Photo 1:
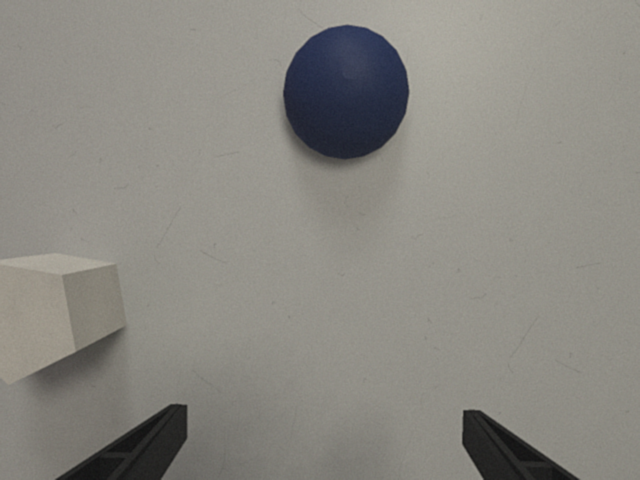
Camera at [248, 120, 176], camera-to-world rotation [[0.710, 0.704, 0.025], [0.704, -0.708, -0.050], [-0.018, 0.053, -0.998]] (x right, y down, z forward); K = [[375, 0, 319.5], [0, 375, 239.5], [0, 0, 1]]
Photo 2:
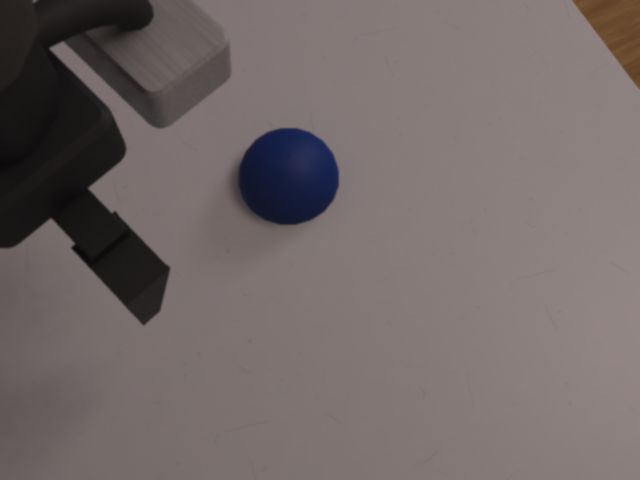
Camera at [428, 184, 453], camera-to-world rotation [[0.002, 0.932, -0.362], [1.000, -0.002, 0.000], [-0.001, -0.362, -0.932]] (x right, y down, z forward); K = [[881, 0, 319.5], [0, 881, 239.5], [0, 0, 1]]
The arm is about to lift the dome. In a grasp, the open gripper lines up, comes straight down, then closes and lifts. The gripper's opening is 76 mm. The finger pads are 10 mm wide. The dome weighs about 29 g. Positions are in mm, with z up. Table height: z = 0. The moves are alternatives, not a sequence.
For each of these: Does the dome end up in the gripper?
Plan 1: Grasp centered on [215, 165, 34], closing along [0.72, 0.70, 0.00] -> No
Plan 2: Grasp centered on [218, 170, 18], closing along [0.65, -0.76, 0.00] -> No
